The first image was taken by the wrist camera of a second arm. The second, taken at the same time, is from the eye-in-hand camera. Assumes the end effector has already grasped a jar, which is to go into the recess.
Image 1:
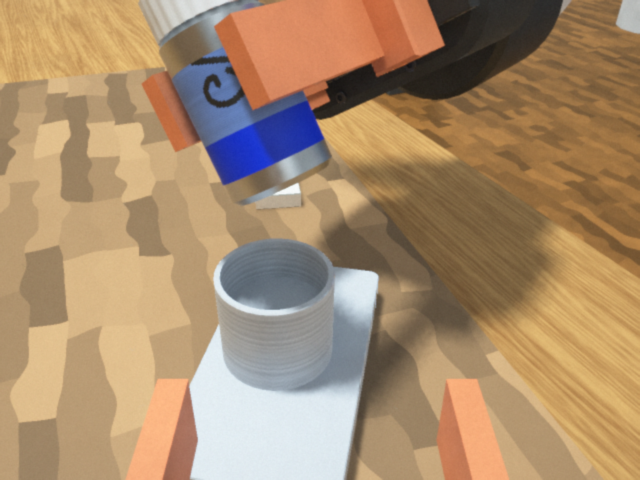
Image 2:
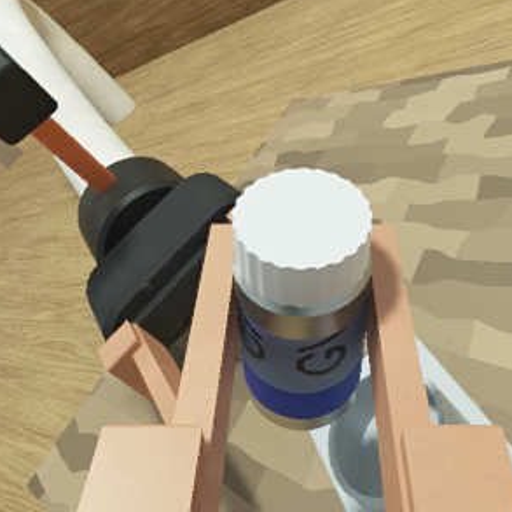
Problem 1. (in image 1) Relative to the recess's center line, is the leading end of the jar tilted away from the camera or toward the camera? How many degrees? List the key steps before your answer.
If it were straight, the jar would be seen about 60° from end-on
It's seen about 85° from end-on
Its rear end leans 85 - 60 = 25° away from the camera, so its leading end points toward the camera
Answer: Toward, 25°
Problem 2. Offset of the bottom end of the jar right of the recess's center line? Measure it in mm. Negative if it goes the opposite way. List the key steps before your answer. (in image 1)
Leading end at x=284, y=184, recess at x=274, y=272
Gap along the axis ≈ 36.8 mm
Pushed straight in, it lands at x=287, y=279
Its miss has a component of 12.5 px right
Scale that way ≈ 2.95 px/mm
Offset = 12.5 / 2.95 = 4.2 mm
Answer: 4.2
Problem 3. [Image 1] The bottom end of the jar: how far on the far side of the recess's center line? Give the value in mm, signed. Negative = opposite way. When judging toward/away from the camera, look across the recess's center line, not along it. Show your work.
Image 1: leading end at x=284, y=184, recess at x=274, y=272
Image 2: leading end at x=302, y=373, recess at x=383, y=427
Let g be the gap along the axis, d the offset away from image 1's camera, and s the offset to the right in image 1
s ≈ 4.2 mm
In image 1 it looks 26.3 mm out along the axis: 0.78 g + 0.63 d - 0.01 s = 26.3
In image 2 it looks 25.2 mm out along the axis: 0.61 g - 0.79 d - 0.04 s = 25.2
Solving: g = 36.8 mm, d = -3.7 mm
Answer: -3.7
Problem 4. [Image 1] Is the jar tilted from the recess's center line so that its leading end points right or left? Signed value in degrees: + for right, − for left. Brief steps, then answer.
Leading end at x=284, y=184
50 mm back along its center line: x=210, y=25
If it were straight, that would be at x=279, y=11
The difference has a component of 73.8 px left
At about 3.76 px/mm, that's 73.8 / 3.76 = 19.6 mm
Its rear end leans asin(19.6 / 50) = 23° that way, so its leading end points right
Answer: 23
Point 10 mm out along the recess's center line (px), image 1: x=273, y=249
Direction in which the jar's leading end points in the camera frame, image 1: [0.41, 0.89, 0.18]
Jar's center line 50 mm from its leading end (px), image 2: x=302, y=251
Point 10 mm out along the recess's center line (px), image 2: x=366, y=411
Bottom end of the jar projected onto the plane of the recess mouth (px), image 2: x=367, y=433
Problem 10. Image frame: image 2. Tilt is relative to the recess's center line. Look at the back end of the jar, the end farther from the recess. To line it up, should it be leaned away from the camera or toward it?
Away
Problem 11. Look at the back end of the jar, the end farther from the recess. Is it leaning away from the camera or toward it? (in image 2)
Toward it
